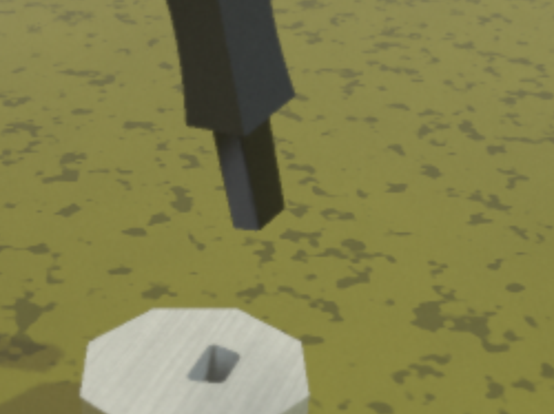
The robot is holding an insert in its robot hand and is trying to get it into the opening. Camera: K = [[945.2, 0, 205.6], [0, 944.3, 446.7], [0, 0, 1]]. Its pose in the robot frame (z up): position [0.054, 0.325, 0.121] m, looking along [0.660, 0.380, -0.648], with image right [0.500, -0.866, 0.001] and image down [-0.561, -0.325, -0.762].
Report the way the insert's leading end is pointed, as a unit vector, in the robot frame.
[0.16, -0.15, -0.98]
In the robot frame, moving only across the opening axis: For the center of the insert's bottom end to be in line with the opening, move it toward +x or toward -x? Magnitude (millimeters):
-x, 15.8 mm
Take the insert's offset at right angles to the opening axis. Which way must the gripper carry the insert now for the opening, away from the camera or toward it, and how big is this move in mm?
Toward the camera, 15.0 mm.
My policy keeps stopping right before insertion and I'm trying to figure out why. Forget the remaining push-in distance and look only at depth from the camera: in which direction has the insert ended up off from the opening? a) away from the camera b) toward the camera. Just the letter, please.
a
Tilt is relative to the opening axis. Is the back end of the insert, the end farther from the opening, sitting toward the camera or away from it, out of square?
Toward the camera
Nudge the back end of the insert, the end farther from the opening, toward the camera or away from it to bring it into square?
Away from it
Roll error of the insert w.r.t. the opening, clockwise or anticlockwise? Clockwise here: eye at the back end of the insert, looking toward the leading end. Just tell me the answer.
clockwise
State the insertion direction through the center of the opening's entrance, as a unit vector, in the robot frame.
[0.00, 0.00, -1.00]
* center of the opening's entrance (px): (215, 364)
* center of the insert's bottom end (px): (261, 216)
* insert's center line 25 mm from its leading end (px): (224, 25)
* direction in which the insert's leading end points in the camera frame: [0.21, 0.70, 0.68]
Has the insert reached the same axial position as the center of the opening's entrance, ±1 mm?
no
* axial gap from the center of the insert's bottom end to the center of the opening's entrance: 13.4 mm
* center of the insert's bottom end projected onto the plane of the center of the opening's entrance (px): (257, 303)
